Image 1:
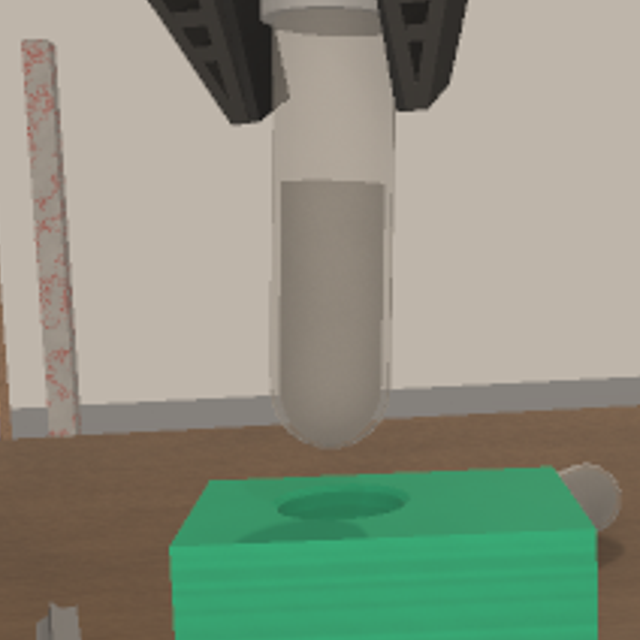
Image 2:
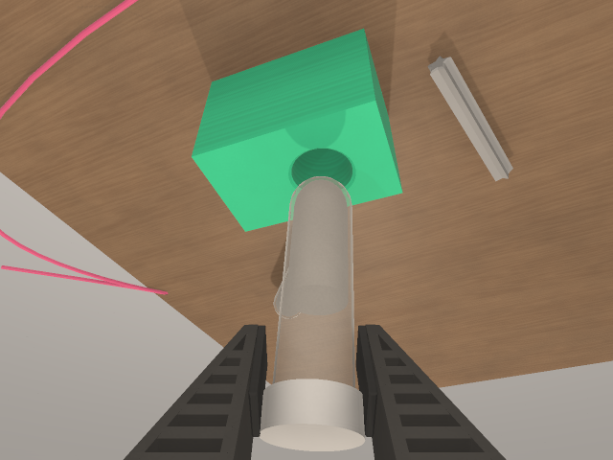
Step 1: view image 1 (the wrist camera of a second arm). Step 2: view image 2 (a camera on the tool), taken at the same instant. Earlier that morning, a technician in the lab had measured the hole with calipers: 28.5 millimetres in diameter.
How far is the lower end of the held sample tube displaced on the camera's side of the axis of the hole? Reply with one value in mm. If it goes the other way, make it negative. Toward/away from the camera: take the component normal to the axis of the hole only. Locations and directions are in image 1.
5.8
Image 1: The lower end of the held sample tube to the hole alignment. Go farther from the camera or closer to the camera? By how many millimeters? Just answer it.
Farther, 5.8 mm
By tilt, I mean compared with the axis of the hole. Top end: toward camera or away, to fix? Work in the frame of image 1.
toward
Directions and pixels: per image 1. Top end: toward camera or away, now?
away
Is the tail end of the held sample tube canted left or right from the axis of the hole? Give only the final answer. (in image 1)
Right
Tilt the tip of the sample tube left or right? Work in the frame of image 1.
Right
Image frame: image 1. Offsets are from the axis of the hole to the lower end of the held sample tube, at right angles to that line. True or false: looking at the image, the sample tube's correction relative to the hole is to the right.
True
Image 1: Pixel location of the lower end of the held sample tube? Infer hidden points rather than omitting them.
[329, 446]
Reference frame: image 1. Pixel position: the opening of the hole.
[340, 500]
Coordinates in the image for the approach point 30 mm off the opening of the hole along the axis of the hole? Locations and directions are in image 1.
[334, 368]
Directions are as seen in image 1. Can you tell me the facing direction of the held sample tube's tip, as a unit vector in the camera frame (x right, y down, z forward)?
[-0.02, 1.00, 0.07]
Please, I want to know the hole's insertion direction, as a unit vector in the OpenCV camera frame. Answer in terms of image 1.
[0.04, 0.99, 0.11]
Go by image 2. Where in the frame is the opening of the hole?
[322, 174]
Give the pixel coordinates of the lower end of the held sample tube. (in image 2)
[321, 185]
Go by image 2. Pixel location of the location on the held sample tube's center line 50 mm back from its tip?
[317, 284]
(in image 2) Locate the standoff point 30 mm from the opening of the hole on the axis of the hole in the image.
[323, 222]
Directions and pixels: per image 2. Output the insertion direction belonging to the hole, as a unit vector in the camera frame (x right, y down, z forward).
[0.01, -0.75, 0.66]
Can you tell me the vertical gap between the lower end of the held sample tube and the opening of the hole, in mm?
13.6 mm
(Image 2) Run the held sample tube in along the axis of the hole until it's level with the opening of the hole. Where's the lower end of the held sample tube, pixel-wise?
[321, 164]
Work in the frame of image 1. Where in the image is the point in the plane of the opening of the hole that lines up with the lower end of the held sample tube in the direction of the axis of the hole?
[332, 508]
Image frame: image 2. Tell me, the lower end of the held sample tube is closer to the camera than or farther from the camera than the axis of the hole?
Closer
